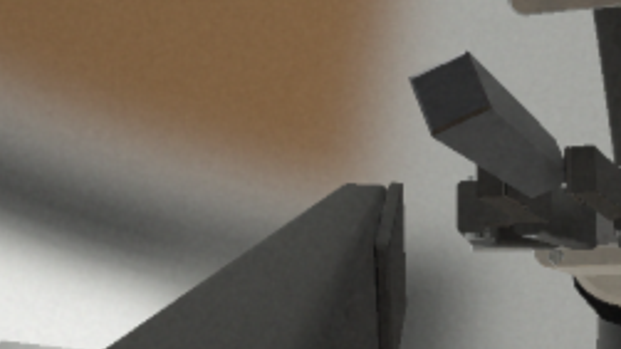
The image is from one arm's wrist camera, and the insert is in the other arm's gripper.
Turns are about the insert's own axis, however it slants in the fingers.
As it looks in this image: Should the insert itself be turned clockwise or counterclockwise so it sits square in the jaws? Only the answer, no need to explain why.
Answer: Clockwise

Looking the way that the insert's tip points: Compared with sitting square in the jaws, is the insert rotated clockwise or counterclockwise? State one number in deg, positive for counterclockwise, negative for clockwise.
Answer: -21.6

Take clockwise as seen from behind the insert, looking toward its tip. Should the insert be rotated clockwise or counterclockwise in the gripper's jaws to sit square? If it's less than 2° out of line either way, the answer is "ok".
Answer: Counterclockwise

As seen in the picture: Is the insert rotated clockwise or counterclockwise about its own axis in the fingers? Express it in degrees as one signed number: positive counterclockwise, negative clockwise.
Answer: 21.6
